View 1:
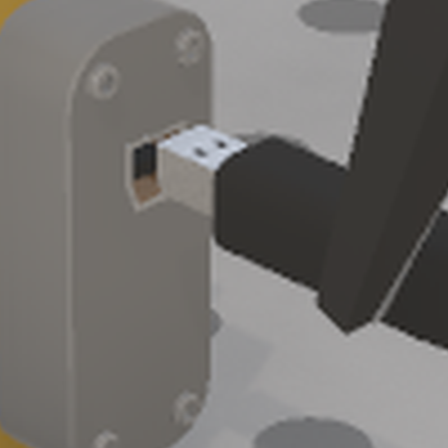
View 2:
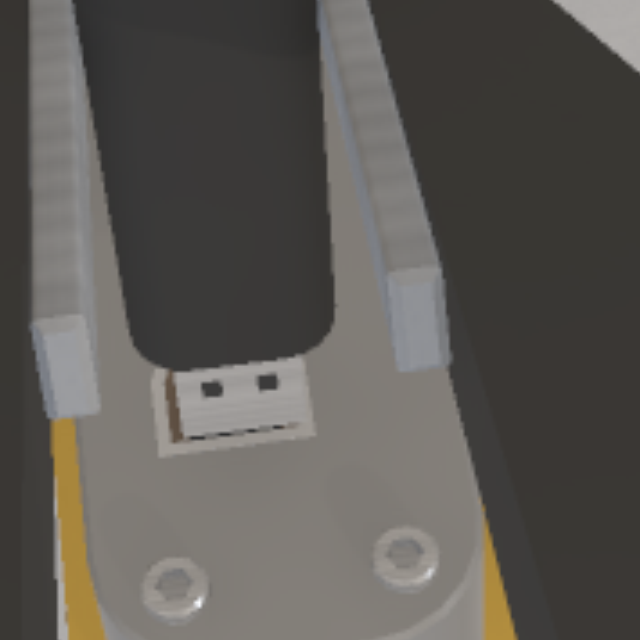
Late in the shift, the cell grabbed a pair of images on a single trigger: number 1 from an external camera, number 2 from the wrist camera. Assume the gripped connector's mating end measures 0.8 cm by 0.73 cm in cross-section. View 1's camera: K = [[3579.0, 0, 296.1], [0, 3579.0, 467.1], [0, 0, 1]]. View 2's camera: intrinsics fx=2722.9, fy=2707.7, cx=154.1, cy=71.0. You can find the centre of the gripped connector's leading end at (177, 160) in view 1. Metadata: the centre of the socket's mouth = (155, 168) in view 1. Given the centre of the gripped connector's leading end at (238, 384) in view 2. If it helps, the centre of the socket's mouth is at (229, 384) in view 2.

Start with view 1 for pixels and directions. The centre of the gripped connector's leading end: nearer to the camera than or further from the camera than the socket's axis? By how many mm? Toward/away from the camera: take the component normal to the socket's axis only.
2.1 mm nearer
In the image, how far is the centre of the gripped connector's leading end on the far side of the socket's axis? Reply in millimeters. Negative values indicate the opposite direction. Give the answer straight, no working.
-2.1
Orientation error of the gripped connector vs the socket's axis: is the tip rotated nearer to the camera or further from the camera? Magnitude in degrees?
1 deg further
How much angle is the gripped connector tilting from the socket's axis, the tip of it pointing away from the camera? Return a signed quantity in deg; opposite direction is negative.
1
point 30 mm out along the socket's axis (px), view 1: (332, 245)
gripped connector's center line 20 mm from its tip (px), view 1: (293, 212)
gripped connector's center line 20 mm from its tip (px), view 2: (218, 208)
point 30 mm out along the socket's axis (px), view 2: (189, 117)
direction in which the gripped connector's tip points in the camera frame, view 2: [0.08, 0.62, 0.78]
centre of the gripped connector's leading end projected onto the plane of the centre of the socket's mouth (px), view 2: (243, 418)
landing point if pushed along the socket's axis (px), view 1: (152, 149)
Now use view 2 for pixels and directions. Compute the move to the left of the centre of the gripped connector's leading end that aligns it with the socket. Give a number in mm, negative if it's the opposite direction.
0.6
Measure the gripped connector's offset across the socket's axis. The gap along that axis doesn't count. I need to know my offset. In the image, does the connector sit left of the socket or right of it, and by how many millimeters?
Right of it, 0.6 mm
